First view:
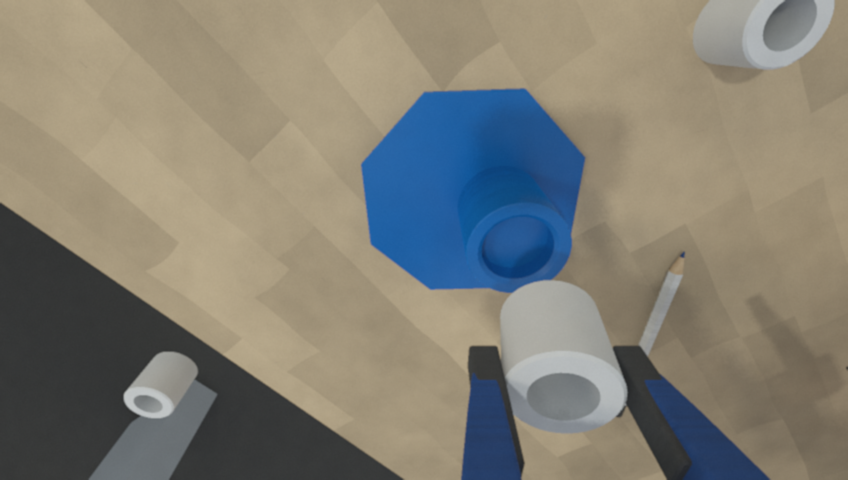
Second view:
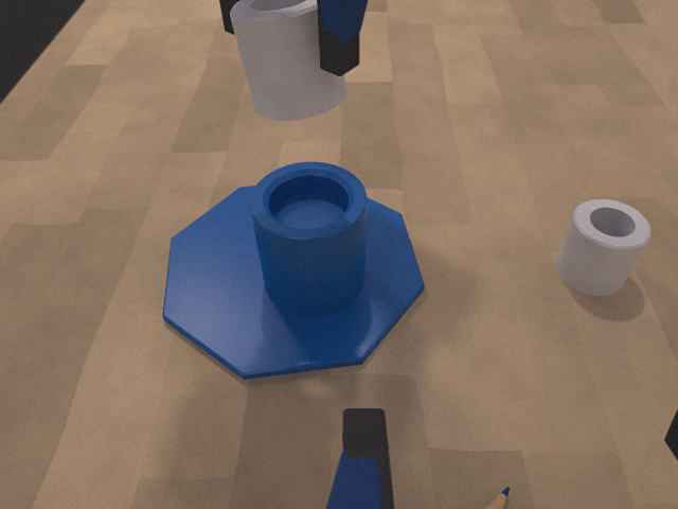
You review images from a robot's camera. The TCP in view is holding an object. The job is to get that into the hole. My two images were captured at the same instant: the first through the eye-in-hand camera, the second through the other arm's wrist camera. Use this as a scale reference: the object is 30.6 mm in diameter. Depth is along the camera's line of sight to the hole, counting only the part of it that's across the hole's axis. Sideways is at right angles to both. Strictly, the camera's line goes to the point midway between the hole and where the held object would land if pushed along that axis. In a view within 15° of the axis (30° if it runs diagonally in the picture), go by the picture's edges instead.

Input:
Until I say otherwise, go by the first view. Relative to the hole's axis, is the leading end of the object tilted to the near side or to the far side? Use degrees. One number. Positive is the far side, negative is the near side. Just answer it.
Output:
5

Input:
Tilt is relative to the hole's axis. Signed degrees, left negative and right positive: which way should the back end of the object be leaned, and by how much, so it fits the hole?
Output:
+8°

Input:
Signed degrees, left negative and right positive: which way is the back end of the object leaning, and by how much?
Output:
-8°

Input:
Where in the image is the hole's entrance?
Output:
(518, 251)

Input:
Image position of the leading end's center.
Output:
(547, 319)

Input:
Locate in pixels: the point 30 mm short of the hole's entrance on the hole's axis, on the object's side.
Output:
(537, 295)

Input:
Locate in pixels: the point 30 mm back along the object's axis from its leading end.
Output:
(562, 396)

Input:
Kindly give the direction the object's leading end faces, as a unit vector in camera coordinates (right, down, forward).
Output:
[0.17, -0.48, 0.86]

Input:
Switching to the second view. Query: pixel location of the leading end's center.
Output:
(300, 98)

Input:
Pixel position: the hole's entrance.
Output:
(308, 197)

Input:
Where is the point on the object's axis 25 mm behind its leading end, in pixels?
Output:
(284, 18)

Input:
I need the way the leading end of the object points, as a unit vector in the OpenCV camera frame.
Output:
[0.14, 0.75, 0.65]

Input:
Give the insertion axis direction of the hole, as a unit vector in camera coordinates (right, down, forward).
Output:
[0.02, 0.68, 0.73]

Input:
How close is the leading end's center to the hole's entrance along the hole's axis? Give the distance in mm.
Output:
42.5 mm

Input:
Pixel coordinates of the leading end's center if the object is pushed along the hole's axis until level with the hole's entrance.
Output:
(308, 197)

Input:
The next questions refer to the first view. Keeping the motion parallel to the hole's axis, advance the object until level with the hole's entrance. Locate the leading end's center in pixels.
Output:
(518, 251)

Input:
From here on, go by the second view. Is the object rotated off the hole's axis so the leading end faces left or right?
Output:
right
